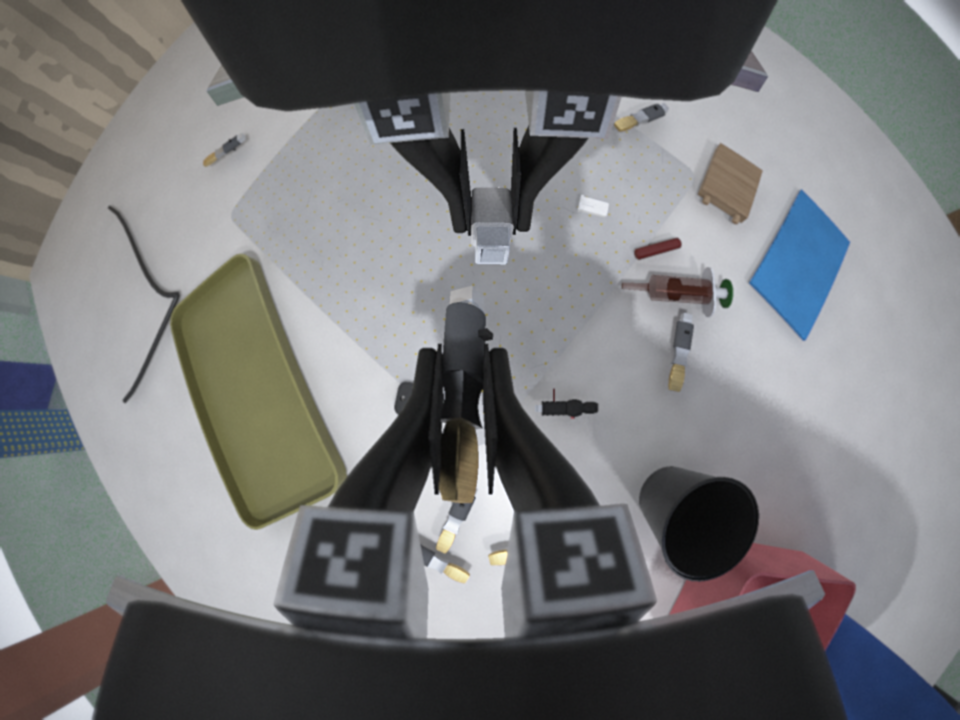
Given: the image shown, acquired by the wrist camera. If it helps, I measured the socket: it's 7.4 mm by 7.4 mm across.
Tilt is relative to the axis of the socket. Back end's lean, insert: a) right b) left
b
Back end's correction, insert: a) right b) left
a
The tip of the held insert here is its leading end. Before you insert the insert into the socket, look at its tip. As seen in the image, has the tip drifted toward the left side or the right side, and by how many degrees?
The right side, 2 degrees
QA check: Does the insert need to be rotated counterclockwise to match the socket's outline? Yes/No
No
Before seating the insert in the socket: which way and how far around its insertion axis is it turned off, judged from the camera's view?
counterclockwise 29°
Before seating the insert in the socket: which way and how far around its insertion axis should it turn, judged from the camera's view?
clockwise 29°
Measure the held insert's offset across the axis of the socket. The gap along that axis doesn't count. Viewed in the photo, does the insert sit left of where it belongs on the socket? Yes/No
Yes
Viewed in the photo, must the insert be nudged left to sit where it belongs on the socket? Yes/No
No
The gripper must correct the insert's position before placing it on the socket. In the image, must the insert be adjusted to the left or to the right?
To the right
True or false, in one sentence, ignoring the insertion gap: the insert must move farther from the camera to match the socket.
True, it must move farther from the camera.
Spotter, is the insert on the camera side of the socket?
Yes
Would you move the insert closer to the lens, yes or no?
No
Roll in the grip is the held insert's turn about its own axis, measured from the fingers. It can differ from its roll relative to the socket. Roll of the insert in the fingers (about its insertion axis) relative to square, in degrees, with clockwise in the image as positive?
-29°
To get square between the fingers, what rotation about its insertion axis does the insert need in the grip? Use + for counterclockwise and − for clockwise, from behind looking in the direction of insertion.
-29°
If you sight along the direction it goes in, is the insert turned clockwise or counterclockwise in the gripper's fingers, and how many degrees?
Counterclockwise, 29 degrees
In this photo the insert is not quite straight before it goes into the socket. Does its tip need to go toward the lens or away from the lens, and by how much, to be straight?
Toward the lens, 4°
